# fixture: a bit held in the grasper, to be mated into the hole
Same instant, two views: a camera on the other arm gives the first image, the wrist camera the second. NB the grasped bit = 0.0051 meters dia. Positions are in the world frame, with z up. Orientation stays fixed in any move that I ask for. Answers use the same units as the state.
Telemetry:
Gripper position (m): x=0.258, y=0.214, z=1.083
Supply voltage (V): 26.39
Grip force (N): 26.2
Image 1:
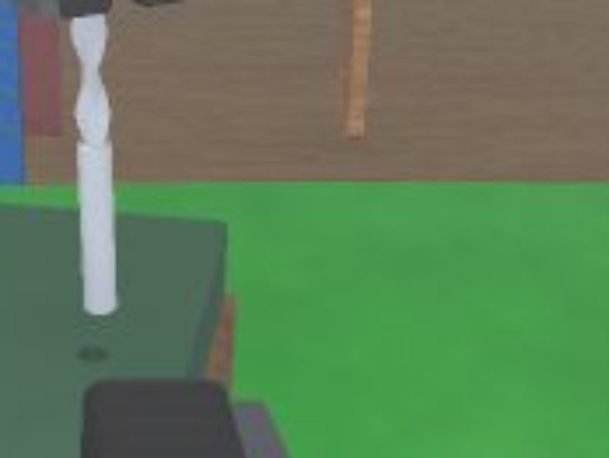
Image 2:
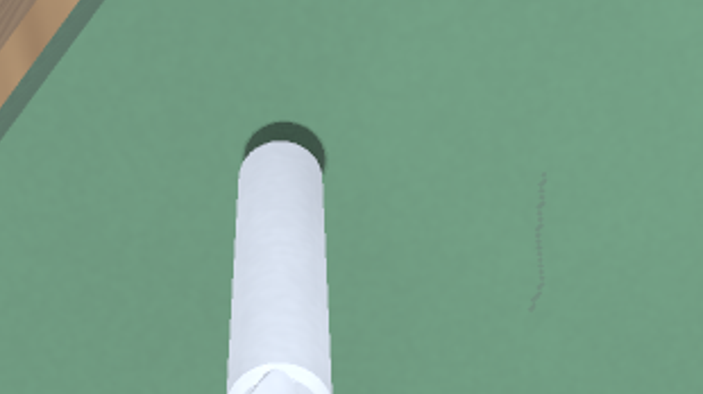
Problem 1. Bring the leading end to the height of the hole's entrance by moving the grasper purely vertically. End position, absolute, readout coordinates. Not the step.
x=0.258, y=0.214, z=1.073

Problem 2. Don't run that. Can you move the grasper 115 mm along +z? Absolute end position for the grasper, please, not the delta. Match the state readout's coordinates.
x=0.258, y=0.214, z=1.198

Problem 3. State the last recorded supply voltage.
26.39 V
